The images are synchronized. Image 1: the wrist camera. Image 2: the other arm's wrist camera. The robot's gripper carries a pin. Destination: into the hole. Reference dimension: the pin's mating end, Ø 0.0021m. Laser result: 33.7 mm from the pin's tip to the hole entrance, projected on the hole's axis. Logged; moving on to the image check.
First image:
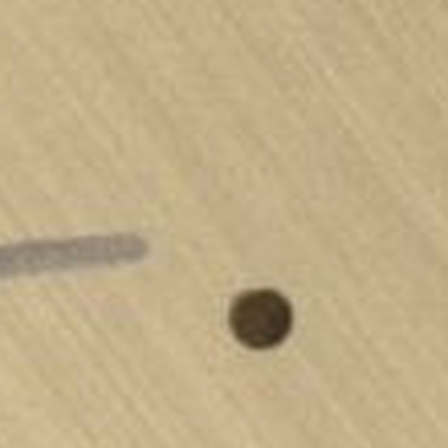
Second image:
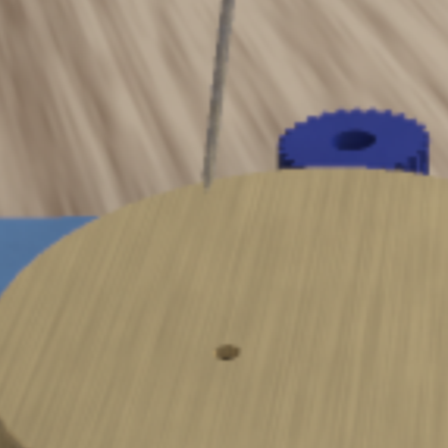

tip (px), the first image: [148, 246]
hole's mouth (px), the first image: [260, 318]
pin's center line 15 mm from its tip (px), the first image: [57, 256]
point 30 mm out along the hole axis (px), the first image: [165, 288]
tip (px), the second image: [206, 193]
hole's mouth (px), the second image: [226, 352]
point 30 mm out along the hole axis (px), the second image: [216, 207]
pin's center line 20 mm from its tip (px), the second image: [219, 82]
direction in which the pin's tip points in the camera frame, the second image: [-0.04, 0.77, 0.64]
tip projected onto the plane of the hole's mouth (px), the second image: [218, 358]
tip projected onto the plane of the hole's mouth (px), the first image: [258, 286]
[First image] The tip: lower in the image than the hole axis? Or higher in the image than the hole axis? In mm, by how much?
2.4 mm higher
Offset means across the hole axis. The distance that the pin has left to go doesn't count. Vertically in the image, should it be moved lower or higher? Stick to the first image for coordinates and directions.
Lower
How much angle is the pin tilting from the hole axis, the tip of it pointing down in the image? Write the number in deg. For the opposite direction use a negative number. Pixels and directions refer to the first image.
-7
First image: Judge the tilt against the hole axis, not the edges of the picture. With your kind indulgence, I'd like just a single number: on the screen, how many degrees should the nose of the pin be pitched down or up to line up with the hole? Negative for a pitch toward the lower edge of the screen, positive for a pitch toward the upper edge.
-7°
